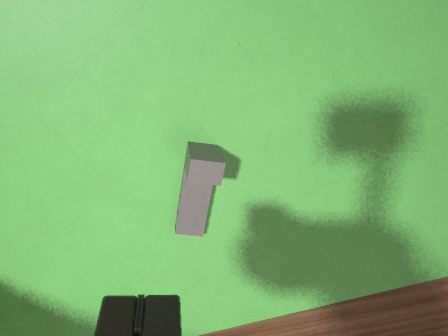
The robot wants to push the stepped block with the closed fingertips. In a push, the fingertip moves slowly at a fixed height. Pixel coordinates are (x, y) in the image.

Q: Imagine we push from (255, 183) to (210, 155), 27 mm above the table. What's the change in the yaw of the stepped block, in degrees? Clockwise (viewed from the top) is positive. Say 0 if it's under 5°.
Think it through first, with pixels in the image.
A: In the image, it goes mostly left.
The center of mass is at (198, 181). Projected to the push's height, it's at (200, 188).
The push's line passes above the center of mass.
Pushing left, above the center of mass, turns it counterclockwise.
Answer: -33
